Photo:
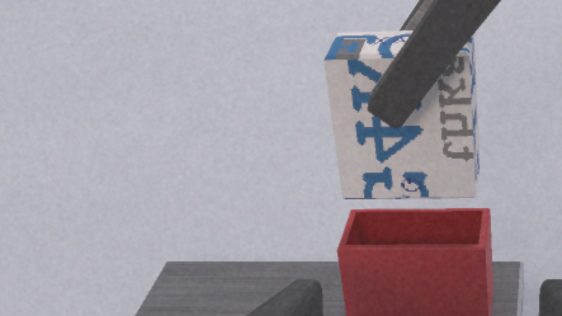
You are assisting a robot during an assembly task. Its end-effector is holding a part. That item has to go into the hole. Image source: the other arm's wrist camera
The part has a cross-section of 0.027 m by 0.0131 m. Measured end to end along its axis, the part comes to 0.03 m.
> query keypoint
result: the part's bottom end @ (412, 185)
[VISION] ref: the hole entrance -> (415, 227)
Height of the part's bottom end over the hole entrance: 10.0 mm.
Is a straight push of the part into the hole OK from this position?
Yes. It's lined up and straight, so guide it straight in.
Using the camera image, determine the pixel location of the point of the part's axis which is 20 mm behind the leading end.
(404, 93)
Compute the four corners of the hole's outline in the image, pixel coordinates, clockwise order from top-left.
(356, 211), (482, 210), (478, 244), (345, 244)
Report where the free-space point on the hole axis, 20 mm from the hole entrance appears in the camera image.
(407, 140)
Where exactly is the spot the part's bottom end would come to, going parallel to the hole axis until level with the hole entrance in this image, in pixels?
(416, 226)
